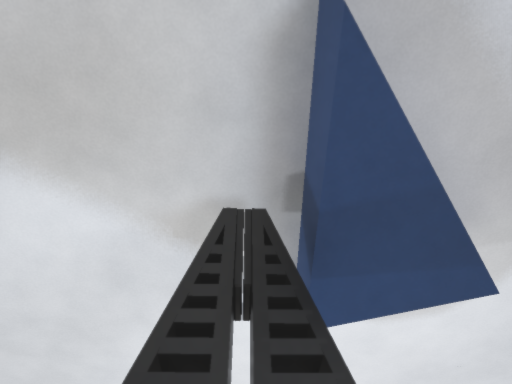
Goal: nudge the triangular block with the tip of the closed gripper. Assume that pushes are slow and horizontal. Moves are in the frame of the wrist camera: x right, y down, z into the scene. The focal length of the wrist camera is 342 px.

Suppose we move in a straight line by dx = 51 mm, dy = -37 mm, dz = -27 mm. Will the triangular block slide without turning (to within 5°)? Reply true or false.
false
